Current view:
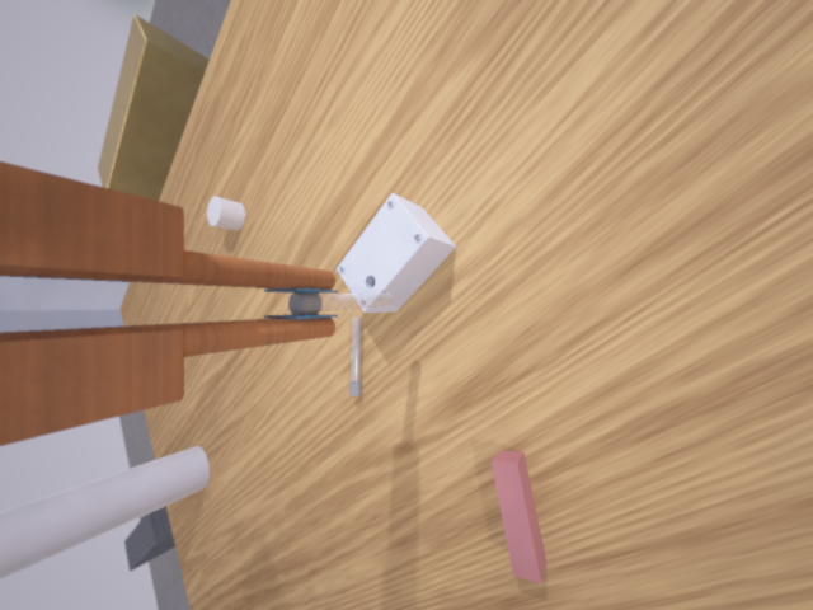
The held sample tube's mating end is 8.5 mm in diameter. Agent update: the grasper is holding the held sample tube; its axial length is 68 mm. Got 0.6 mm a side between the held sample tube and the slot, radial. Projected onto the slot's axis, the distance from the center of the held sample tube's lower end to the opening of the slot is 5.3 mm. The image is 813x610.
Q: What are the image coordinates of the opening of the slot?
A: (370, 281)
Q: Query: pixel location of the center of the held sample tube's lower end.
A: (389, 299)
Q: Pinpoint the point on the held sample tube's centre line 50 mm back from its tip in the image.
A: (326, 302)
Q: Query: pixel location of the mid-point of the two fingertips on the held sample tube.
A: (321, 303)
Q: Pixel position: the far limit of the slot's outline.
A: (365, 281)
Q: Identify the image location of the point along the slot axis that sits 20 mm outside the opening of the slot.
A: (349, 280)
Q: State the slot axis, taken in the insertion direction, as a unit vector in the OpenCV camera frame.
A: [0.55, 0.00, 0.84]
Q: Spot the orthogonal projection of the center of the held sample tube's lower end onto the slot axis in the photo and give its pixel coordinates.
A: (365, 281)
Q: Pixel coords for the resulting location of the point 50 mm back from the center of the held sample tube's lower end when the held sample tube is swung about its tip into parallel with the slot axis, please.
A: (327, 297)
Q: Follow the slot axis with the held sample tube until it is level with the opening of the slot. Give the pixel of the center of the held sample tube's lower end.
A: (394, 299)
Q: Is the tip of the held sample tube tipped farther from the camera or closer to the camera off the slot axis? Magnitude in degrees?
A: 0°
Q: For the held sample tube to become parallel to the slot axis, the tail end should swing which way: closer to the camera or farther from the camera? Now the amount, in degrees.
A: 0°
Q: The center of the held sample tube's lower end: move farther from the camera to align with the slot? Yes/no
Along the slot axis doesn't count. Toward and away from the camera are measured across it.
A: Yes
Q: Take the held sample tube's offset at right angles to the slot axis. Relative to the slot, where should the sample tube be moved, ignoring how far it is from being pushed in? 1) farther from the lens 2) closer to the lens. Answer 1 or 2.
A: 1
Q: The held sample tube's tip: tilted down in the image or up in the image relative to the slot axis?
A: Up
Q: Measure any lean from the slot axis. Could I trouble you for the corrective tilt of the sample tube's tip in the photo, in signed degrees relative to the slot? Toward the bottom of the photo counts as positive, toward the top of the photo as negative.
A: +3°
